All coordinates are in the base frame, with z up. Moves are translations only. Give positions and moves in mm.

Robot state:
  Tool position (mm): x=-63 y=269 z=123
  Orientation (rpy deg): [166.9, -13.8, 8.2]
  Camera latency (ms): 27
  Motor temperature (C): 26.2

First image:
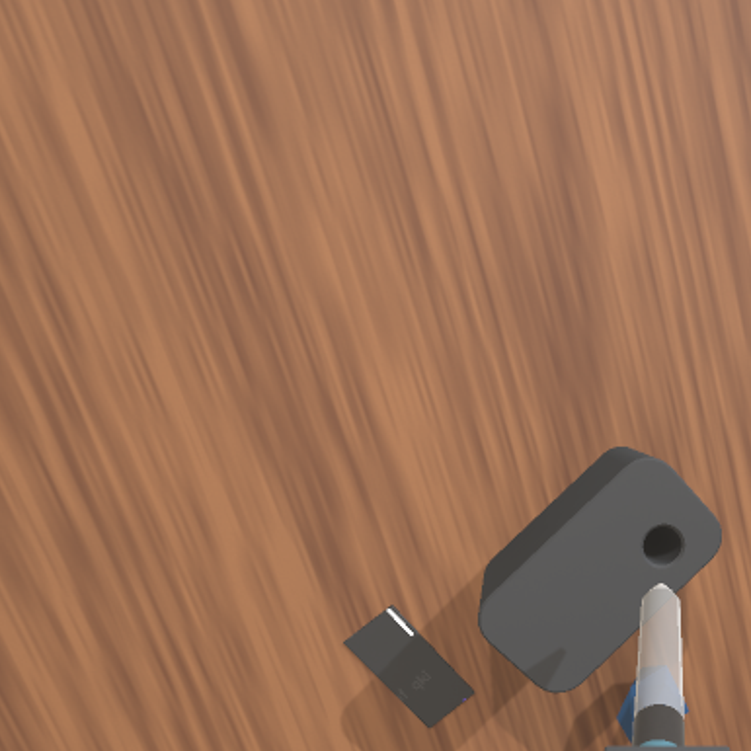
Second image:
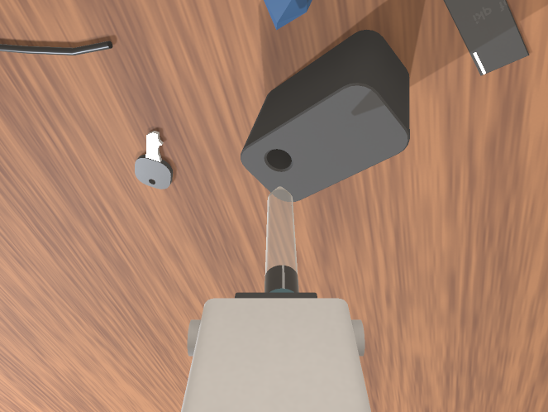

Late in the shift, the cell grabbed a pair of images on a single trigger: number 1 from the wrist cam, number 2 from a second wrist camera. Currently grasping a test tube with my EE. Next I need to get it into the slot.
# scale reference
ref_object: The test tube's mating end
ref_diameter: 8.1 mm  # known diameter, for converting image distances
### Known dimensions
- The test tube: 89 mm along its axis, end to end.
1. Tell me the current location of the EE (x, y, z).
x=-63 y=269 z=123
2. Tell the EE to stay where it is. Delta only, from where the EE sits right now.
x=0 y=0 z=0
